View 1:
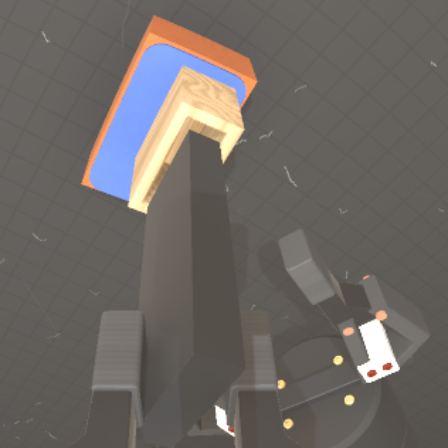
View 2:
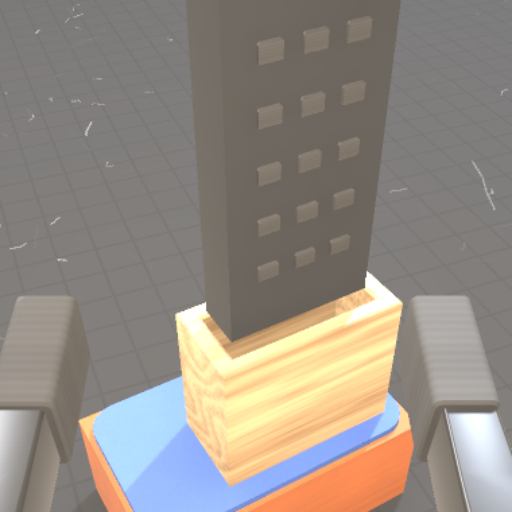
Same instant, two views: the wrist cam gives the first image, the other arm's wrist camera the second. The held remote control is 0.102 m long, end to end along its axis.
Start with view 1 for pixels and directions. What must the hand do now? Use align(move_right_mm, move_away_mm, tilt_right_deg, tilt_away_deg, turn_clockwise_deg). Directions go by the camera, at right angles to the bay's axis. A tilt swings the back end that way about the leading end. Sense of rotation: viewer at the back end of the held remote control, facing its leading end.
align(0.4, -0.8, 0, 0, 0)

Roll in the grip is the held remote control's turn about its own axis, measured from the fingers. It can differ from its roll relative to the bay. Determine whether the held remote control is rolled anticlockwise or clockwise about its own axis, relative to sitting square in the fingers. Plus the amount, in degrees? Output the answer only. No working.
clockwise, 26°

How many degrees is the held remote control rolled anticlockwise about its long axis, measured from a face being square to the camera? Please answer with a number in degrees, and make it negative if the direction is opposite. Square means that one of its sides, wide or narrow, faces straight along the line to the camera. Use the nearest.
-25
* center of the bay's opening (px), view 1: (183, 169)
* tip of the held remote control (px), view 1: (182, 175)
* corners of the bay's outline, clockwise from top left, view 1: (188, 118), (226, 135), (178, 216), (143, 202)
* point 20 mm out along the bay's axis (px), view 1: (183, 198)
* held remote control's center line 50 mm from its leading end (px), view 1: (181, 261)
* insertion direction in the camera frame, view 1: [-0.01, -0.73, 0.68]
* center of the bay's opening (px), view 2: (290, 307)
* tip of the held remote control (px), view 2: (286, 299)
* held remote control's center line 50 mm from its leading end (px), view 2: (293, 105)
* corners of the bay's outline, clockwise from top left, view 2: (201, 317), (339, 264), (376, 297), (232, 357)
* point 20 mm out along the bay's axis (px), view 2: (292, 241)
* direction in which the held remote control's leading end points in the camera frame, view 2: [0.00, 0.74, 0.68]
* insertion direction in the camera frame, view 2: [0.00, 0.74, 0.68]
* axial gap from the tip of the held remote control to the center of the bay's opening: 2.9 mm
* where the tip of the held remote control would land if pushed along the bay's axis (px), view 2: (286, 308)
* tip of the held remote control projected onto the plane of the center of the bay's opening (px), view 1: (182, 171)
